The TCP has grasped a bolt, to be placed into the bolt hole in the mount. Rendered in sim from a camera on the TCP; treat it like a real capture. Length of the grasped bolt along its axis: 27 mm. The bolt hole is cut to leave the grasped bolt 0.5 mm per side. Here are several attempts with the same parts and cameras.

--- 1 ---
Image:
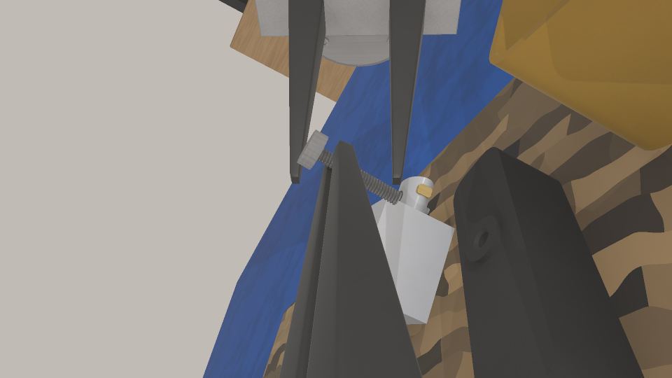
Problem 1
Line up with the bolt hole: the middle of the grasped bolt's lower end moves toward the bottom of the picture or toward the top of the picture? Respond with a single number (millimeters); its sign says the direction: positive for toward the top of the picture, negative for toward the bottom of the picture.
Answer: +0.4

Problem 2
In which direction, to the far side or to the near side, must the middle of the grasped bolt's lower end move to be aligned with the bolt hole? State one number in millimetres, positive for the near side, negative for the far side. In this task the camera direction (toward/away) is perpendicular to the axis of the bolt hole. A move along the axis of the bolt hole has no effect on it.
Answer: -6.4

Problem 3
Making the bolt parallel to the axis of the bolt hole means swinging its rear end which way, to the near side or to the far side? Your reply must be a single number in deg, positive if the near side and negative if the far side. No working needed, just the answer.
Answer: +2

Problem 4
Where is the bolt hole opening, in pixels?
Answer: (480, 238)

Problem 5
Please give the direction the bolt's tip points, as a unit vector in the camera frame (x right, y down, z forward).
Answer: [0.86, 0.49, 0.15]

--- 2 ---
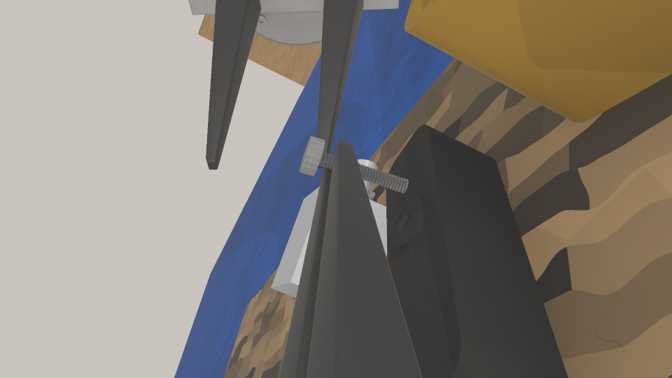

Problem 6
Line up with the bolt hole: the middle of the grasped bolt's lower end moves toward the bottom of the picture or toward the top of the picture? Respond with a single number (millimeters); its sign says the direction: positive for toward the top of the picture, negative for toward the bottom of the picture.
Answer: -8.6

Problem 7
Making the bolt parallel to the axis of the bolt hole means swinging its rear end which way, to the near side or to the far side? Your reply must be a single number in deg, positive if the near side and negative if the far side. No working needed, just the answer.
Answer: +4

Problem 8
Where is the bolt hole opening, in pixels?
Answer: (404, 222)

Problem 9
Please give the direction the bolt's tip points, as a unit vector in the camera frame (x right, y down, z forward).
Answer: [0.94, 0.30, 0.14]

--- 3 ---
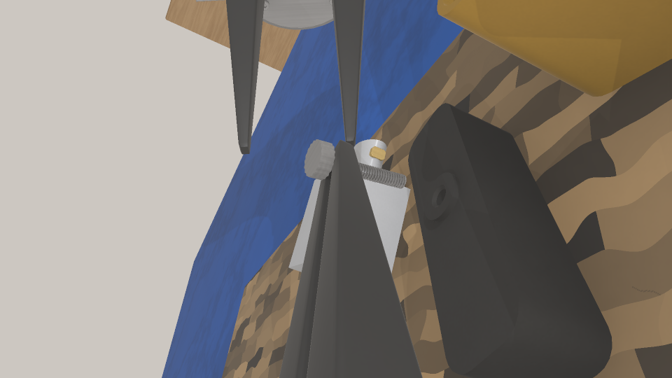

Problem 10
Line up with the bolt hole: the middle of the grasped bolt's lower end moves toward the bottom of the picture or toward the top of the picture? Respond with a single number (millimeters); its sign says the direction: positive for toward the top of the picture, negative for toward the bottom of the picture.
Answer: +0.2

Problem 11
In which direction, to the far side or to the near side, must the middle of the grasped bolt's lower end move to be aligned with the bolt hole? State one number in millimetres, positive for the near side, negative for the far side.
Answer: -0.3

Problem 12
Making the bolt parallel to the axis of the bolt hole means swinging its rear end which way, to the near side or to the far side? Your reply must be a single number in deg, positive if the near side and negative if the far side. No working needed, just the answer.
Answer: -11

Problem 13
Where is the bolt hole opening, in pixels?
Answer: (438, 196)

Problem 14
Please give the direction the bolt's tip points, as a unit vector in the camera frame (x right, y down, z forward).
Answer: [0.87, 0.21, 0.44]

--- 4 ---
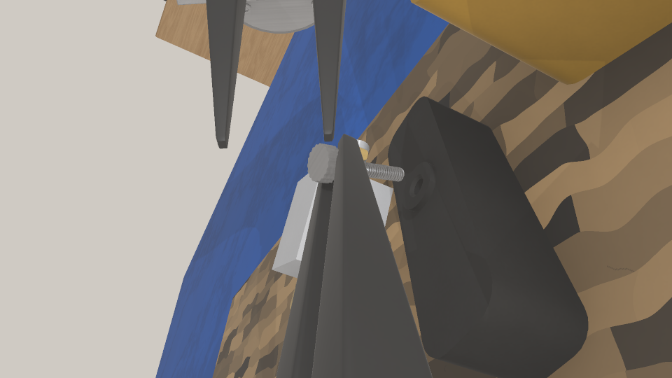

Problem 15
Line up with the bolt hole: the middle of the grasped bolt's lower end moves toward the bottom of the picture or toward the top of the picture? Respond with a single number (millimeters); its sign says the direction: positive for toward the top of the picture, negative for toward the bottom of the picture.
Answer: -1.0

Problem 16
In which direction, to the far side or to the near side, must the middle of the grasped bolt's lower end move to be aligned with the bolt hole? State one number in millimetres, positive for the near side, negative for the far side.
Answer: +1.6

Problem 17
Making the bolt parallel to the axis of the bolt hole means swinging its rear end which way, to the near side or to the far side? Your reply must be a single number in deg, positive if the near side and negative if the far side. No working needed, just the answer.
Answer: -20

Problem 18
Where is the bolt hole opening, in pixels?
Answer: (416, 185)

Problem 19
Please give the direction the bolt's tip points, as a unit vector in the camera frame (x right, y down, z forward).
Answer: [0.81, 0.09, 0.58]

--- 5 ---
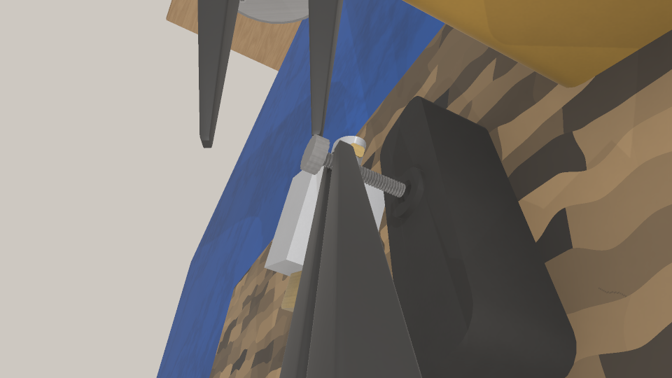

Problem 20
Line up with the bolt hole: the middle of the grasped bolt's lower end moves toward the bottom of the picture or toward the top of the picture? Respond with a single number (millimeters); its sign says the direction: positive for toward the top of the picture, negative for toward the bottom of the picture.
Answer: 0.0

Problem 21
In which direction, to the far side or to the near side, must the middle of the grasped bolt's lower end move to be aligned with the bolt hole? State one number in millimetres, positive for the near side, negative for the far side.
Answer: 0.0

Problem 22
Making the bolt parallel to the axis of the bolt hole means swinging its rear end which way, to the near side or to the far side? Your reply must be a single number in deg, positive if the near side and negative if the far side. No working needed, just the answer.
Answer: 0

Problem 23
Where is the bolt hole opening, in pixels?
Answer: (404, 191)

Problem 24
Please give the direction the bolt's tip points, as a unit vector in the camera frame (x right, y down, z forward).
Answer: [0.89, 0.36, 0.28]

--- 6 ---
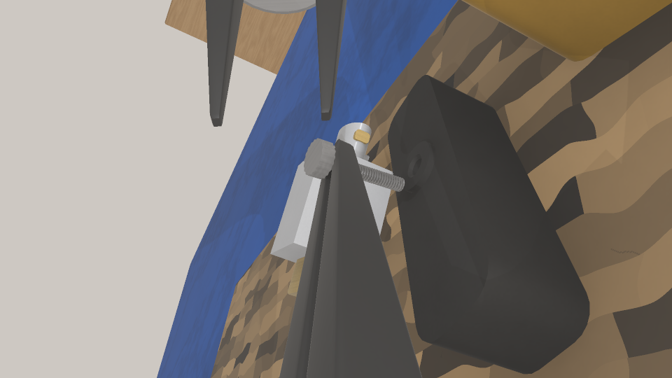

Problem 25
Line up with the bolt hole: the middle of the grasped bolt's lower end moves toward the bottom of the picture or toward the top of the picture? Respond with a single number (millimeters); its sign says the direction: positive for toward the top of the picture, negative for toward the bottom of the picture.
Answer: +6.2

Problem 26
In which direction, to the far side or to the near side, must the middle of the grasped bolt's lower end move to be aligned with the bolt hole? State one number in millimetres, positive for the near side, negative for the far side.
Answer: +2.2

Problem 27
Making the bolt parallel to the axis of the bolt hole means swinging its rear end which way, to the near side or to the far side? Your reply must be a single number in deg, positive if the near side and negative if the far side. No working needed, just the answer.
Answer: -12

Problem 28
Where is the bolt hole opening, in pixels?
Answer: (414, 165)

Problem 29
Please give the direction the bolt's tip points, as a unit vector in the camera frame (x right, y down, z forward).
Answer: [0.85, 0.25, 0.46]

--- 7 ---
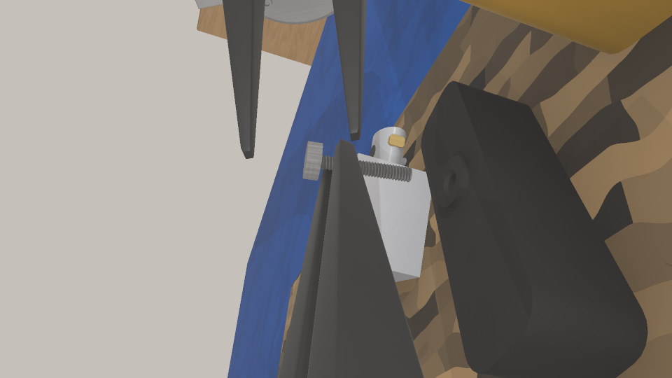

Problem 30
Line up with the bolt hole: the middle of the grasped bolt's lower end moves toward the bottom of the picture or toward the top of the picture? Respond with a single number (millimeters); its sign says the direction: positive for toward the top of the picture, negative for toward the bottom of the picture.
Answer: +1.1

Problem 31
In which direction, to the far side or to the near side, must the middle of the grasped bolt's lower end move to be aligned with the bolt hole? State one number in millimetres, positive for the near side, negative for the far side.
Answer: +1.0

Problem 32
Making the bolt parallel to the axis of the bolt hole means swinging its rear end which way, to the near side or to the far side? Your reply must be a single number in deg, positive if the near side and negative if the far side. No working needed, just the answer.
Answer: +4

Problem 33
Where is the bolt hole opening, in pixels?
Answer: (449, 181)

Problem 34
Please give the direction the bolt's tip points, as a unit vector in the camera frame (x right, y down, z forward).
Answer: [0.98, 0.14, 0.12]

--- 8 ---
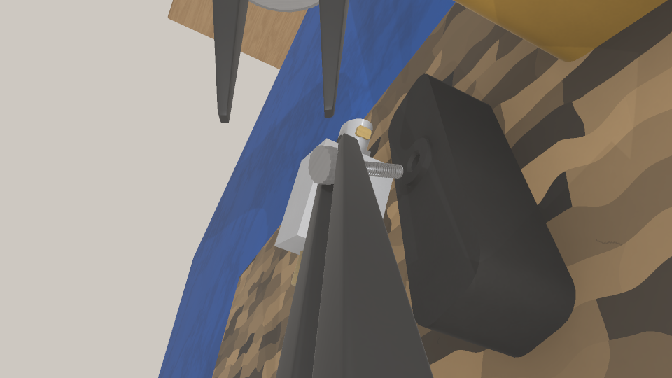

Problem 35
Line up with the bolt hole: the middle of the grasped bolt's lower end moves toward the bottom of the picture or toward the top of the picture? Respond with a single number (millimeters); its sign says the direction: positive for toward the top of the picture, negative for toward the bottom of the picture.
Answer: +4.2

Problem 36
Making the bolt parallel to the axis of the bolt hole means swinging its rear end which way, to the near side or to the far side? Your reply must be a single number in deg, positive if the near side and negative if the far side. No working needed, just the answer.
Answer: -24

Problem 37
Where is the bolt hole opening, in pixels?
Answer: (413, 161)

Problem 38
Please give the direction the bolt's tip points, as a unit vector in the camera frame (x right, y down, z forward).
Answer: [0.79, 0.04, 0.61]
